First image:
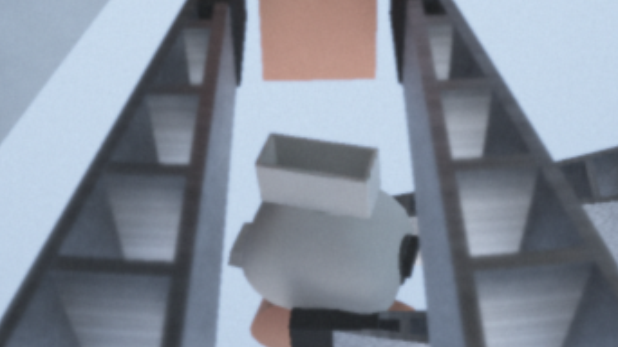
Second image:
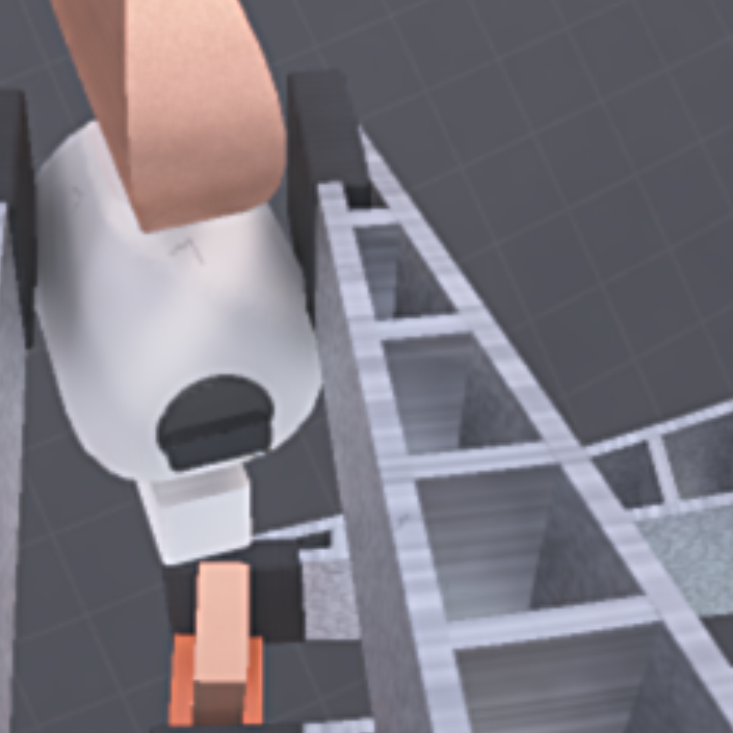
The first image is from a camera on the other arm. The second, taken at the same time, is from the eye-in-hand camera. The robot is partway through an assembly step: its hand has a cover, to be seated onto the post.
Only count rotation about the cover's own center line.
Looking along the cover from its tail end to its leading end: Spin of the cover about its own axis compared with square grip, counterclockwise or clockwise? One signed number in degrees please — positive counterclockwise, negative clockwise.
+12.7
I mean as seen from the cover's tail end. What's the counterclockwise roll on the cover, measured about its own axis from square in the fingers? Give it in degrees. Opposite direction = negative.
+12.7
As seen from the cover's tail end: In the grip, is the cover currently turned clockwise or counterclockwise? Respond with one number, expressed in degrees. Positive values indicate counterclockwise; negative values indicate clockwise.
+12.7
